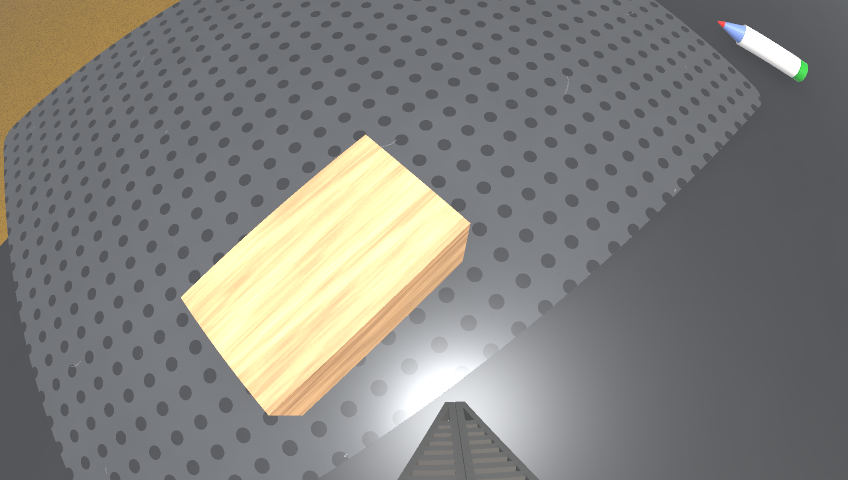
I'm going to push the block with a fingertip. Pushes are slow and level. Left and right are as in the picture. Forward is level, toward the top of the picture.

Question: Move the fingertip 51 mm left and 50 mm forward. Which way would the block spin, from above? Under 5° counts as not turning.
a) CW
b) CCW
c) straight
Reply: c

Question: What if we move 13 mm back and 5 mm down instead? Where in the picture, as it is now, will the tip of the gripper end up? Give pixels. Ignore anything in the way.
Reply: [454, 437]

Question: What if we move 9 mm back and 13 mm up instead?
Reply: [456, 429]

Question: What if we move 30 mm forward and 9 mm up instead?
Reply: [455, 329]

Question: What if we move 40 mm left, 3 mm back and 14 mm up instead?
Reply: [347, 413]
